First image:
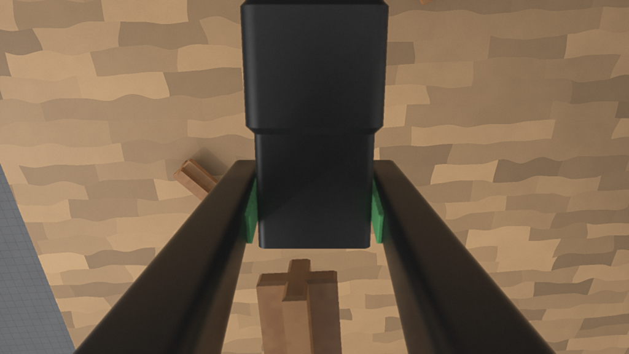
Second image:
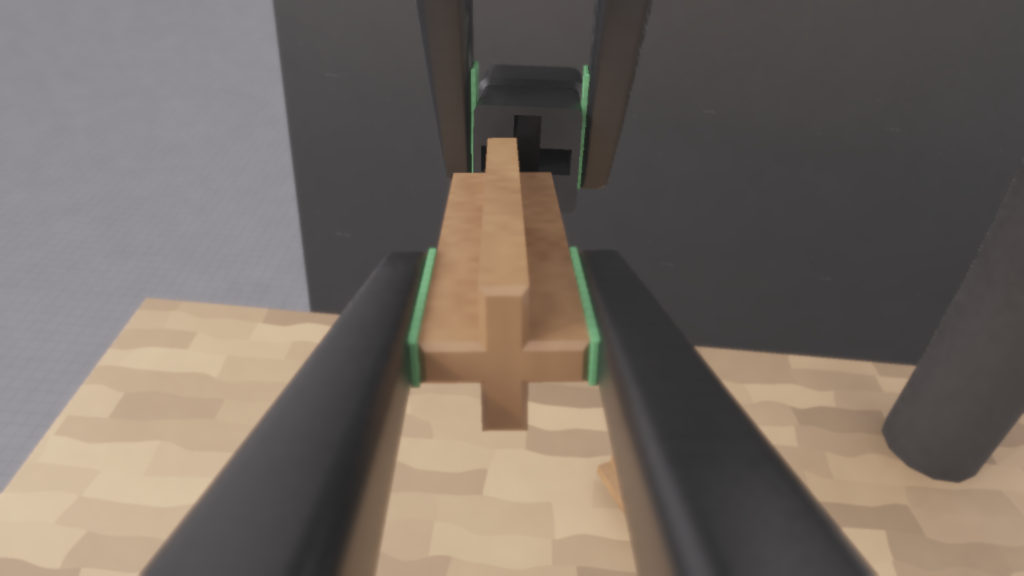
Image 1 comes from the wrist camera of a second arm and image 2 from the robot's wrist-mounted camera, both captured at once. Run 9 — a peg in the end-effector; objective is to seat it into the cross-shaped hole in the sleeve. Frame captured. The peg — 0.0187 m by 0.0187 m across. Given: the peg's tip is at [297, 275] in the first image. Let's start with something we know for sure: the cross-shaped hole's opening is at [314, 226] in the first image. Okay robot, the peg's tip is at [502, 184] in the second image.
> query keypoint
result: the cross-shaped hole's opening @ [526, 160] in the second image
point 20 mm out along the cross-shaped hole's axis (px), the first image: [314, 305]
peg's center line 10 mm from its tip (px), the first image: [300, 313]
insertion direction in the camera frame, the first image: [0.00, -0.96, -0.28]
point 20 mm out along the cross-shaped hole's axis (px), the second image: [522, 190]
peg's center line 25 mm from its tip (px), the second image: [502, 231]
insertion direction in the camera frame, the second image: [0.05, -0.44, 0.90]
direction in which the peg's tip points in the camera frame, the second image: [-0.02, -0.44, 0.90]
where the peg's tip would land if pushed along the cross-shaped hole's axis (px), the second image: [506, 165]
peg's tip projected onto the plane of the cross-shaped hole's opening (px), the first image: [296, 224]

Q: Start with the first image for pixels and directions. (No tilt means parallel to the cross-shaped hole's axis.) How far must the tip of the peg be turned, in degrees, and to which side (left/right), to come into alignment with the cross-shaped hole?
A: 4 degrees, right

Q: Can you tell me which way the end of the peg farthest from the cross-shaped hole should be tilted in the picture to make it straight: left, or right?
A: Left

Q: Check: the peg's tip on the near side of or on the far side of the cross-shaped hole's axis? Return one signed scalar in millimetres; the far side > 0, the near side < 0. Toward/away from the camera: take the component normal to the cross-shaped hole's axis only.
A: +1.4

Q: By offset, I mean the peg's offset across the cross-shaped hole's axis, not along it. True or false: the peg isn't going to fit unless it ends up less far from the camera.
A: True

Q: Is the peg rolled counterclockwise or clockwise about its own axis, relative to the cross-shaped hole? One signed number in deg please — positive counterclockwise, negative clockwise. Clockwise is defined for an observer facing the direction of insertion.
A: +2

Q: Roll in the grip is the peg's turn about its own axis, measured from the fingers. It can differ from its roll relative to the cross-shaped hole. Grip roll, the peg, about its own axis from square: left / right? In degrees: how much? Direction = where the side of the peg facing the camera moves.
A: 0 degrees

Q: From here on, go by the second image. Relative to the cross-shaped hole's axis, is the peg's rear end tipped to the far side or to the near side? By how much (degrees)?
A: 1 degree to the near side

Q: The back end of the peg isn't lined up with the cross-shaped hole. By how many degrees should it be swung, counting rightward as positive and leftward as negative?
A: -4°

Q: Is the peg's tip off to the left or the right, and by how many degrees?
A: The left, 4°
